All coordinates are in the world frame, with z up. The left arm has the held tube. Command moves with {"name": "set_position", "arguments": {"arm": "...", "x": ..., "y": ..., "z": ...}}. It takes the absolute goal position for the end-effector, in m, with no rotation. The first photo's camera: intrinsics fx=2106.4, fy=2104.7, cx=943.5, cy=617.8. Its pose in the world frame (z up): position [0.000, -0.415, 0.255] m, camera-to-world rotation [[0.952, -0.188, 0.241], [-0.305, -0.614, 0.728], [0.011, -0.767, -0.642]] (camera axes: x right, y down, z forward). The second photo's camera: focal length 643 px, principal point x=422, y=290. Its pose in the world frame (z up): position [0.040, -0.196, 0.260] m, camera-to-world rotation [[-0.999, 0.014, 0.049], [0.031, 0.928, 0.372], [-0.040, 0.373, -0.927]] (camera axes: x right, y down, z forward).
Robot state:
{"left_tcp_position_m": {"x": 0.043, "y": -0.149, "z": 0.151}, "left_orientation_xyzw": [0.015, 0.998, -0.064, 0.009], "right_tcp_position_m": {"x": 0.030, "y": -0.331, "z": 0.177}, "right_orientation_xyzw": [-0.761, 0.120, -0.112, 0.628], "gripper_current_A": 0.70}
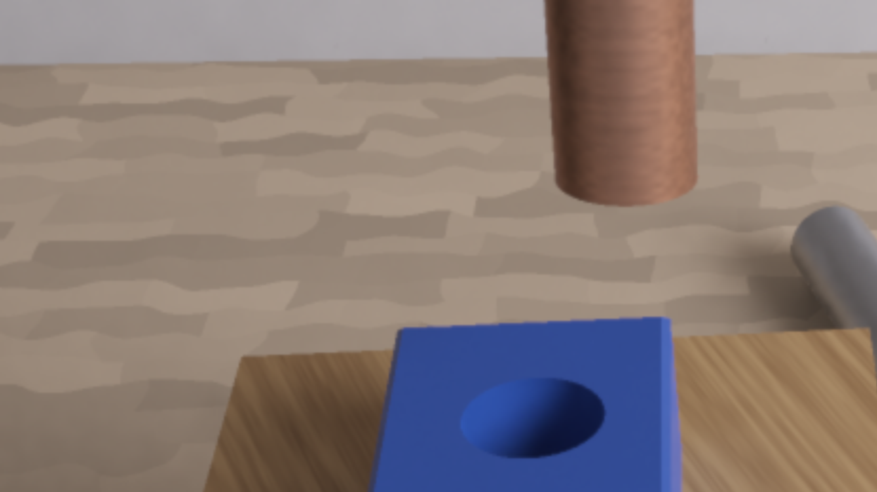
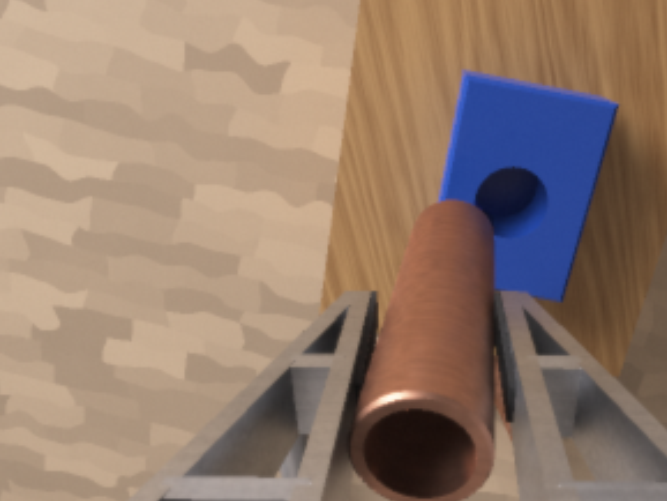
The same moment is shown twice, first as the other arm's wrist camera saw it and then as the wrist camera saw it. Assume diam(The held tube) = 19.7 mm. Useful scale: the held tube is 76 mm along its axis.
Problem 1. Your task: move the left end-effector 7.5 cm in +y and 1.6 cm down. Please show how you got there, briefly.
Now at {"x": 0.043, "y": -0.149, "z": 0.151}
Move by {"x": 0.000, "y": 0.075, "z": -0.016}
x: 0.043 + 0.000 = 0.043
y: -0.149 + 0.075 = -0.074
z: 0.151 - 0.016 = 0.135
=> {"name": "set_position", "arguments": {"arm": "left", "x": 0.043, "y": -0.074, "z": 0.135}}
